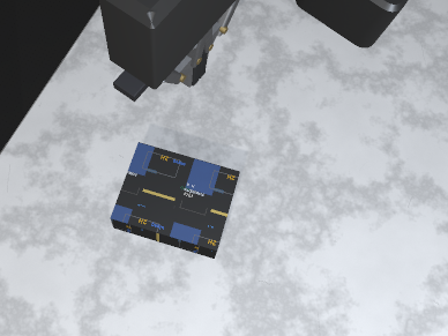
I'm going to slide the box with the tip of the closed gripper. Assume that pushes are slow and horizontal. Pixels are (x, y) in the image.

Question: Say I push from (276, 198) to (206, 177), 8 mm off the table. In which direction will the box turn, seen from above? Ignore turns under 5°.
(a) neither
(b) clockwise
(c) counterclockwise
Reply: c
